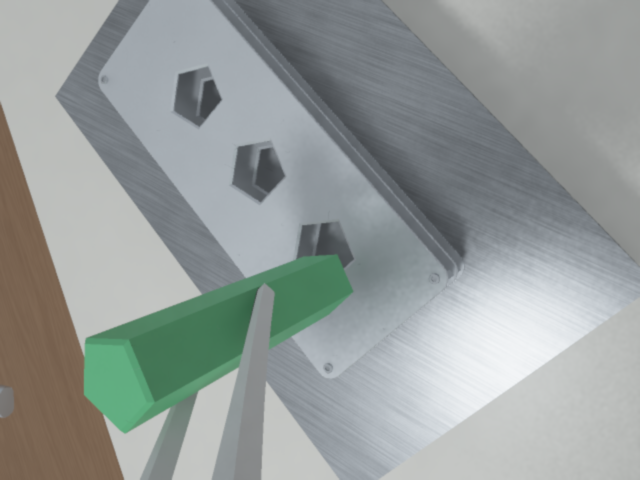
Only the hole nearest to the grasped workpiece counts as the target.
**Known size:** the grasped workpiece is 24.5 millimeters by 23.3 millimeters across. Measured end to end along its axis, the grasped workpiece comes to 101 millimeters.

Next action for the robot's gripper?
Swing the grasped workpiece's back end 3° up in the image and 7° closer to the camera, pivoting on its leading end. Move the grasped workpiece 12.2 mm up in the image and 6.5 mm farther from the camera. Then slide it straight in.
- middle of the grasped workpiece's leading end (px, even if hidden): (325, 281)
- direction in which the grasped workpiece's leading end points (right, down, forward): [0.50, -0.17, 0.85]
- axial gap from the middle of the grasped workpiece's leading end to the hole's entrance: 19.4 mm
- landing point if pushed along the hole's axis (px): (344, 274)
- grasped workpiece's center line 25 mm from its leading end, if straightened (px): (296, 292)
